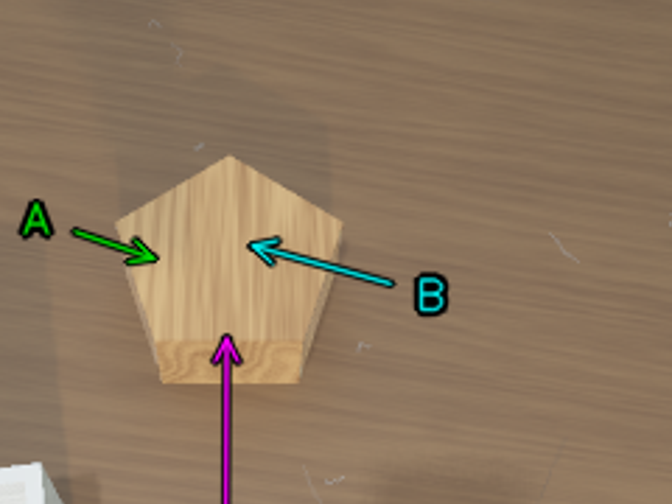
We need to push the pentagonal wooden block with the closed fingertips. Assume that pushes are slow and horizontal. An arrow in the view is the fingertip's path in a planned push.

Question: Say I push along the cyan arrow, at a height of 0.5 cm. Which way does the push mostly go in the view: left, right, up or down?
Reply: left

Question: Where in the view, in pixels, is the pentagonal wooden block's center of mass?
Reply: (230, 279)

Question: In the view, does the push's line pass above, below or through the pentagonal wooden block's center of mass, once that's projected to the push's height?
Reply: Above it

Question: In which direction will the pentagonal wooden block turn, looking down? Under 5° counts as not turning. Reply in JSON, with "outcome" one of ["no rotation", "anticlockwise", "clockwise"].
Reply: {"outcome": "anticlockwise"}
